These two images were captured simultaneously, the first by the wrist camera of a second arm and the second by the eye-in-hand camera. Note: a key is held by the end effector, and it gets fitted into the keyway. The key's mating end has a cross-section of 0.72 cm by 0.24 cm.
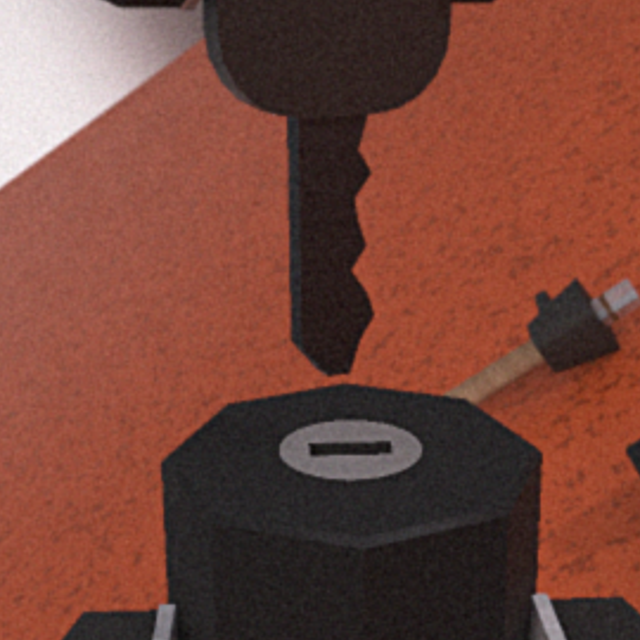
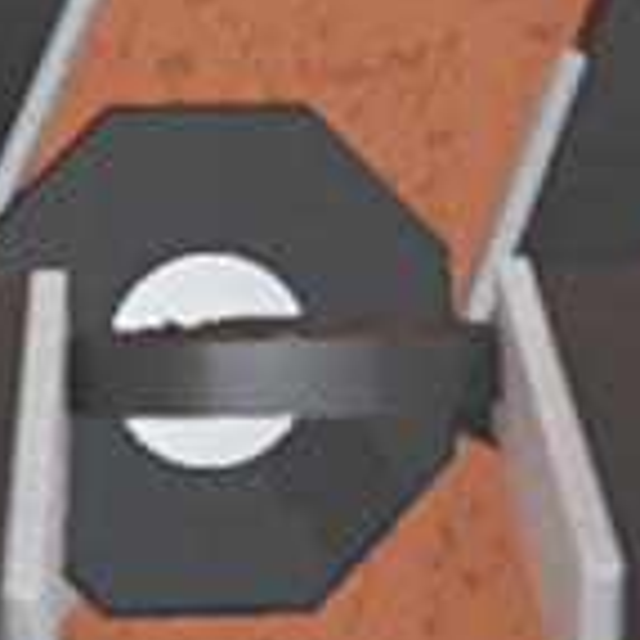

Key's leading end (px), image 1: (333, 371)
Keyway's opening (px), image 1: (350, 449)
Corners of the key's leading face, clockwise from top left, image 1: (316, 369), (338, 366), (350, 373), (328, 376)
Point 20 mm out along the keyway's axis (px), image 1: (349, 240)
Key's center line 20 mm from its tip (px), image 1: (331, 148)
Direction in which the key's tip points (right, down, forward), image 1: [0.00, 0.97, 0.23]
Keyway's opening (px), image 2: (210, 359)
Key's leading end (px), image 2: (254, 333)
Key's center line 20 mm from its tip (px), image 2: (269, 350)
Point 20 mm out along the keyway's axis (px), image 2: (228, 355)
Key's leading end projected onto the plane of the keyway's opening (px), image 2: (245, 336)
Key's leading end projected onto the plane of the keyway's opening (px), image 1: (334, 459)
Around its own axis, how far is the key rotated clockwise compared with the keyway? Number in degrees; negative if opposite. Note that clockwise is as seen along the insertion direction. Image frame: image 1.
-23
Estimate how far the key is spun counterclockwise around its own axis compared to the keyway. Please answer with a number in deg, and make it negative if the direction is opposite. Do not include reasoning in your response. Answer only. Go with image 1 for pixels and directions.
23
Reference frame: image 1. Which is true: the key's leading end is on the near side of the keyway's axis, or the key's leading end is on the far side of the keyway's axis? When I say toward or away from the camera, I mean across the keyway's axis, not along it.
Near side
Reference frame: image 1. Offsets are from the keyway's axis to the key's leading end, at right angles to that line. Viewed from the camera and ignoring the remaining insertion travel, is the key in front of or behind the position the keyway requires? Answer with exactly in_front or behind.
in_front
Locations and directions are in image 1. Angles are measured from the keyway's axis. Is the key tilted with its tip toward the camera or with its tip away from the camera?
It's tilted 4° with its tip toward the camera.
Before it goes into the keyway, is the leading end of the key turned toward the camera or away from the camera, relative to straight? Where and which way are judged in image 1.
toward
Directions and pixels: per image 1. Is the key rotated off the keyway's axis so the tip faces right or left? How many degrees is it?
0°
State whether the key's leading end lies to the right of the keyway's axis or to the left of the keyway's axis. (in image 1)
Left
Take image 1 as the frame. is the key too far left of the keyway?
yes
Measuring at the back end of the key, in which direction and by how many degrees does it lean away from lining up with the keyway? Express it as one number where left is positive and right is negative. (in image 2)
+2°
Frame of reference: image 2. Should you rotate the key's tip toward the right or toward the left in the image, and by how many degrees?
Toward the left, 2°
